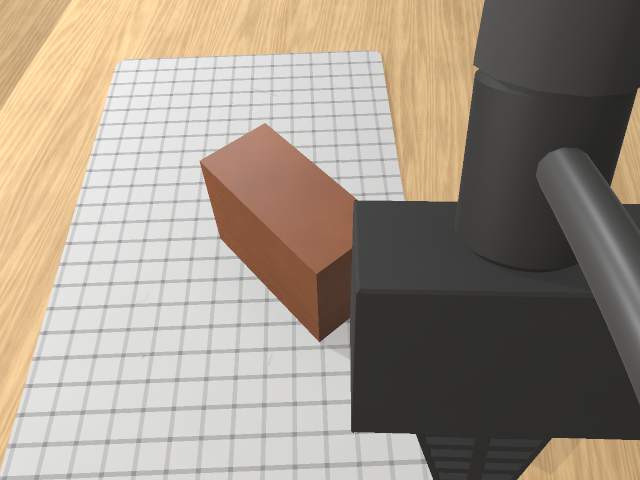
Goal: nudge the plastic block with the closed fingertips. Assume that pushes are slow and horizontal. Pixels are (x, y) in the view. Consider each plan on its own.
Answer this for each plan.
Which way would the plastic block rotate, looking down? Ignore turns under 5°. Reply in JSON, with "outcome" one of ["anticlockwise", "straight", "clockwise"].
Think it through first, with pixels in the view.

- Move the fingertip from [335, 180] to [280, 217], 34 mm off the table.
Center of mass: [292, 231]
Looking along the push, its line passes 19 mm right of the center of mass.
Pushing on the right turns it counterclockwise.
Answer: {"outcome": "anticlockwise"}

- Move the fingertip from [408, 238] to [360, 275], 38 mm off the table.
Center of mass: [292, 231]
Looking along the push, its line passes 52 mm left of the center of mass.
Pushing on the left turns it clockwise.
Answer: {"outcome": "clockwise"}

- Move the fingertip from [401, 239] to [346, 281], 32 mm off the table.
Center of mass: [292, 231]
Looking along the push, its line passes 47 mm left of the center of mass.
Pushing on the left turns it clockwise.
Answer: {"outcome": "clockwise"}
